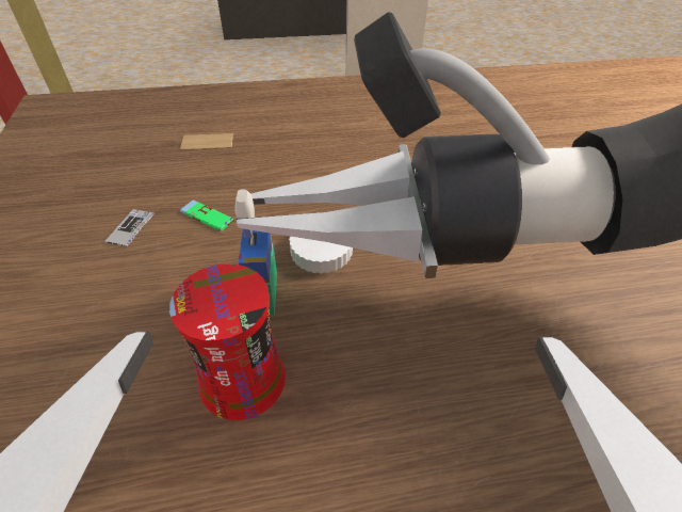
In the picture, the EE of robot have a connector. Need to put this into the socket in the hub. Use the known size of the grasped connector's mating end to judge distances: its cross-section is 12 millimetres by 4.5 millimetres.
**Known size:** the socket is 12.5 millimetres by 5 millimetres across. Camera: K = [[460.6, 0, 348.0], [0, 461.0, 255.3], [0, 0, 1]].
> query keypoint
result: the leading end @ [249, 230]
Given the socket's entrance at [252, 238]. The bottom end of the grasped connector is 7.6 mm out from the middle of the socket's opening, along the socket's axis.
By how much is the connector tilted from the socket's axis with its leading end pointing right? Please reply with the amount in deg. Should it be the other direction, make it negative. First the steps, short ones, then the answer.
Leading end at [249, 230]
30 mm back along its center line: [242, 199]
If it were straight, that would be at [242, 194]
The difference has a component of 0.8 px left
At about 1.67 px/mm, that's 0.8 / 1.67 = 0.5 mm
Its top leans asin(0.5 / 30) = 1° that way, so its leading end points right
=> 1
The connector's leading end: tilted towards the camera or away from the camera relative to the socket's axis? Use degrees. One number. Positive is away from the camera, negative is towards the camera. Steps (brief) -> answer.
If it were straight, the connector would be seen about 48° from end-on
It's seen about 41° from end-on
Its top leans 48 - 41 = 7° towards the camera, so its leading end points away from the camera
=> 7
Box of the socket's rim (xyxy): [248, 232, 257, 245]
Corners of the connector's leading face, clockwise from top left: [246, 224], [253, 223], [252, 237], [245, 237]
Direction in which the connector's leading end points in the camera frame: [-0.04, 0.60, 0.80]
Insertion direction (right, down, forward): [-0.02, 0.69, 0.72]
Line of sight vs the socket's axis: 47°
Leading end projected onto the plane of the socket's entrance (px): [250, 239]
